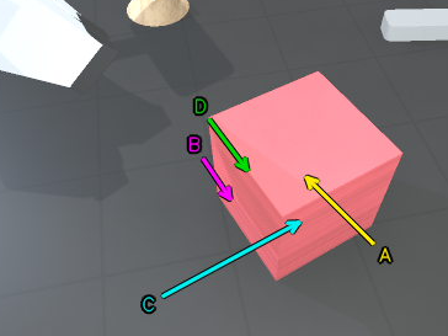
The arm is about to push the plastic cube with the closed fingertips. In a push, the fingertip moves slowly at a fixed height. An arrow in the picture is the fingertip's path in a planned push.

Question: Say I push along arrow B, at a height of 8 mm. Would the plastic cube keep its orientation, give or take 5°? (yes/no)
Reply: no
